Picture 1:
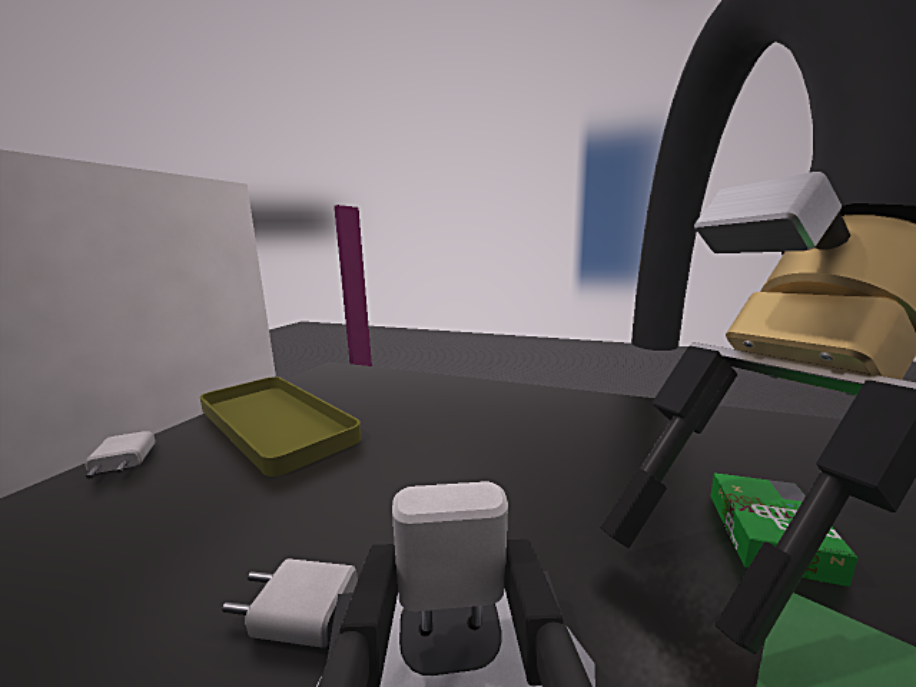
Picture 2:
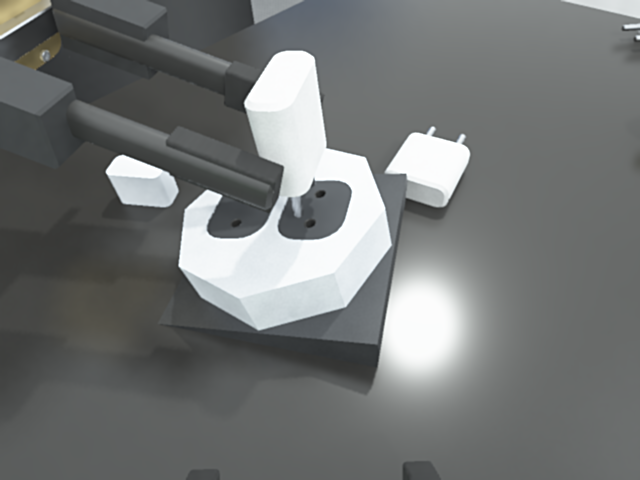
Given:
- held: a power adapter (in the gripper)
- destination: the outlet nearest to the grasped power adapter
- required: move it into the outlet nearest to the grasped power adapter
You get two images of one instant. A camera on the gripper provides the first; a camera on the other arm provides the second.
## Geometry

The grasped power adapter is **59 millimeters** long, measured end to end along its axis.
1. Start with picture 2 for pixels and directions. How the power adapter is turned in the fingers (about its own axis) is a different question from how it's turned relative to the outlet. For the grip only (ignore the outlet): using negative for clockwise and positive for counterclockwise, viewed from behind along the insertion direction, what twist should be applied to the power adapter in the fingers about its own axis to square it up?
-3°

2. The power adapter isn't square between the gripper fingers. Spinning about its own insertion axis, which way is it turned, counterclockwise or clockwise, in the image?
counterclockwise

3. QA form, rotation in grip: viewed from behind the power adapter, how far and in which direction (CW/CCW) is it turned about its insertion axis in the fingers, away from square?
3° CCW

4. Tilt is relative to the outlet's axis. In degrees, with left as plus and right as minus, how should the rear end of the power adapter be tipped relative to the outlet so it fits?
+6°

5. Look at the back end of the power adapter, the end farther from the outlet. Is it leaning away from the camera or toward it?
Toward it

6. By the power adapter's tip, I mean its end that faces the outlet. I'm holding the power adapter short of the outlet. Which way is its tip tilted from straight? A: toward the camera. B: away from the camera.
B

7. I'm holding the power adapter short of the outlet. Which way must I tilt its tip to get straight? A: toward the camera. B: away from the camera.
A

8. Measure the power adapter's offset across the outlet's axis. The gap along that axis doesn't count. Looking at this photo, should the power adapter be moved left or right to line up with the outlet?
It should be moved right.

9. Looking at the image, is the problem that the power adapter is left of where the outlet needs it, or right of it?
It's left of it.
